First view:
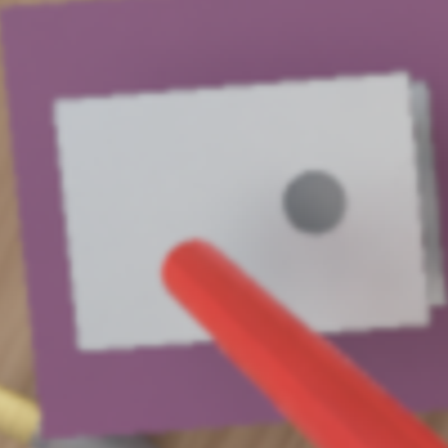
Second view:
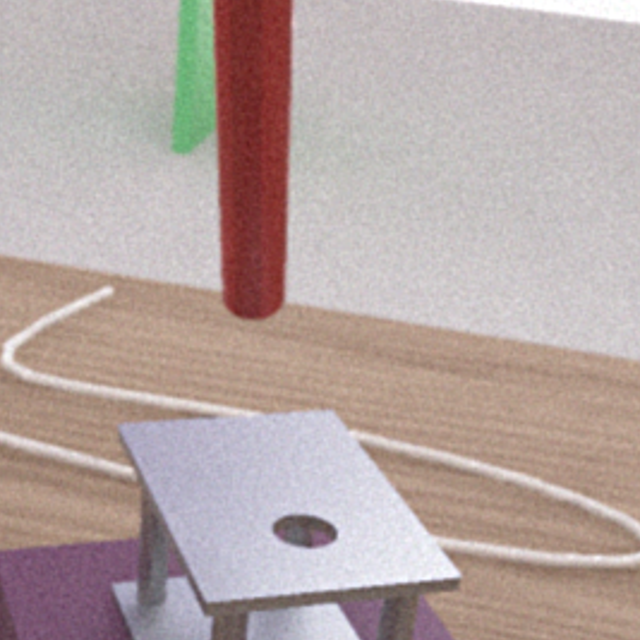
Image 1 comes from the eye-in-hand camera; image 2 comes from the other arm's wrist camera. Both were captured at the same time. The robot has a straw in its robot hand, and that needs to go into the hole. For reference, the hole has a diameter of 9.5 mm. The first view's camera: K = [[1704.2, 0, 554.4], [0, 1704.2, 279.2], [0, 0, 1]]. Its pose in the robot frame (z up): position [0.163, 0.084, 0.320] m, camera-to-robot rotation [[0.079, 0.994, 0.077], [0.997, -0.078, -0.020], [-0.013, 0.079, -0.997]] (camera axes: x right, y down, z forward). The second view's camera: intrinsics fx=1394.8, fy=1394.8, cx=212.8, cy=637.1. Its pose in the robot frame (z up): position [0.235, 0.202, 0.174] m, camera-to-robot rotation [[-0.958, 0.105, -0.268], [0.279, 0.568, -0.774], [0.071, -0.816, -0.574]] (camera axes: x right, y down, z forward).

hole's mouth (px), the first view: (314, 202)
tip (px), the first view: (193, 271)
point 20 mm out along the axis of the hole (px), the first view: (291, 207)
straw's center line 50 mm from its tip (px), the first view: (323, 393)
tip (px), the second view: (253, 294)
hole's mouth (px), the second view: (304, 530)
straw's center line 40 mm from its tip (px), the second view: (253, 50)
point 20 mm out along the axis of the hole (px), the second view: (321, 401)
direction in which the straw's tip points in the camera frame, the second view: [0.03, 0.44, 0.90]
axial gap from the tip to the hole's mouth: 30.6 mm
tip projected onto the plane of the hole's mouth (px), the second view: (235, 495)
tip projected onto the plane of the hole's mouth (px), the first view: (241, 255)
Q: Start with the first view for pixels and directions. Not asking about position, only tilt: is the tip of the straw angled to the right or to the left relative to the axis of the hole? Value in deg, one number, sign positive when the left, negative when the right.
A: +27
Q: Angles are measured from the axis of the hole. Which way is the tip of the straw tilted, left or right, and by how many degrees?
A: Left, 27 degrees
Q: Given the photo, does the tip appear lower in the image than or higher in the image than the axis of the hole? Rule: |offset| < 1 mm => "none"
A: lower
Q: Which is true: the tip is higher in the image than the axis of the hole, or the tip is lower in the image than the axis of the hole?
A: lower
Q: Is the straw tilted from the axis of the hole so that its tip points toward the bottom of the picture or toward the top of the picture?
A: up
